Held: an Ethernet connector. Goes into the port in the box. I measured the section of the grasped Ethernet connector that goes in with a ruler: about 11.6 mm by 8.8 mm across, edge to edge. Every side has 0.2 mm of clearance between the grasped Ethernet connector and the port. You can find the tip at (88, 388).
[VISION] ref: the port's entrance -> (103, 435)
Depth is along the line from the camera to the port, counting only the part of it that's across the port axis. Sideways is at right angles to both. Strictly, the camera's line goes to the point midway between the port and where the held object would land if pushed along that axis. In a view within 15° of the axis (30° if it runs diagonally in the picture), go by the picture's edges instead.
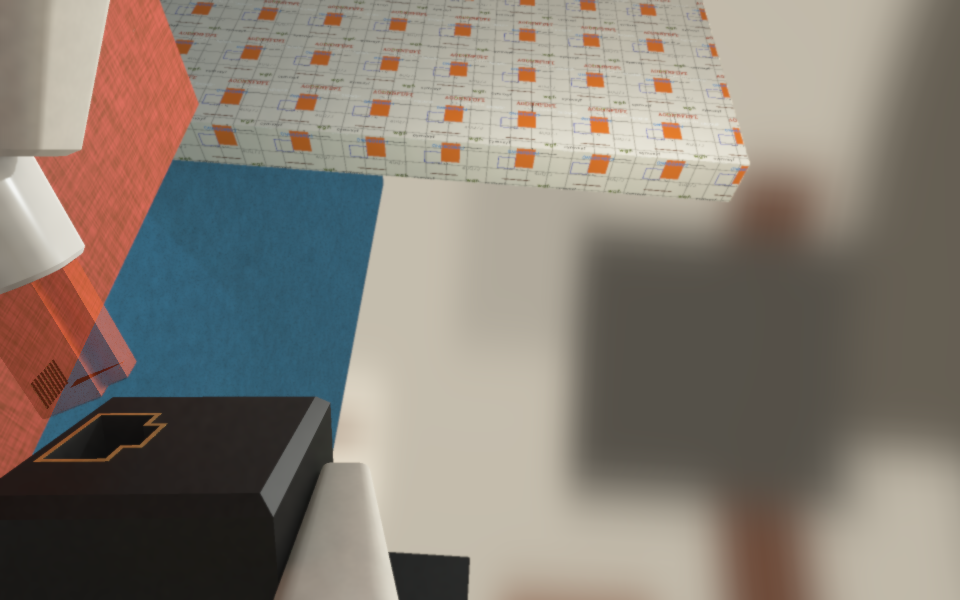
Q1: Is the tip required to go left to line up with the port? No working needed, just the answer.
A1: No

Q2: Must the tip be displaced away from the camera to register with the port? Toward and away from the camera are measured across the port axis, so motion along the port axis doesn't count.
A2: No

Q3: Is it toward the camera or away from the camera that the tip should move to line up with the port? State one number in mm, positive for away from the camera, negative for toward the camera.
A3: -1.6

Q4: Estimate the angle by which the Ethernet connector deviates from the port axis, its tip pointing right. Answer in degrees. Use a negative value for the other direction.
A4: +19.4

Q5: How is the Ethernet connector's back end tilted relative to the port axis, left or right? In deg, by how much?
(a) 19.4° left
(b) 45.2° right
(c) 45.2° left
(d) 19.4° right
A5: a

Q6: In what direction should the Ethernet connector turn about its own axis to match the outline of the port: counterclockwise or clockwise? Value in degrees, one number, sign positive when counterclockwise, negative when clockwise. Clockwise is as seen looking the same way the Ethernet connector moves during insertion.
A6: -14.0

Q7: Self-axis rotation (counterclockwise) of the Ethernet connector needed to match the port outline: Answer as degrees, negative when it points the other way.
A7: -14.0

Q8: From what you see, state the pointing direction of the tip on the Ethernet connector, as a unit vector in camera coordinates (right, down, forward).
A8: [0.29, 0.88, 0.37]

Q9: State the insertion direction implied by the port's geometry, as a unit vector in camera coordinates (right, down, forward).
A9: [-0.01, 0.97, 0.24]

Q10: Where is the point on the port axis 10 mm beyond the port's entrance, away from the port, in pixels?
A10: (92, 358)

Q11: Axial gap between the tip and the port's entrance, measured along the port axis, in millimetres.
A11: 5.9 mm

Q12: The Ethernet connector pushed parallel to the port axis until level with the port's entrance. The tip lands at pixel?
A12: (94, 432)
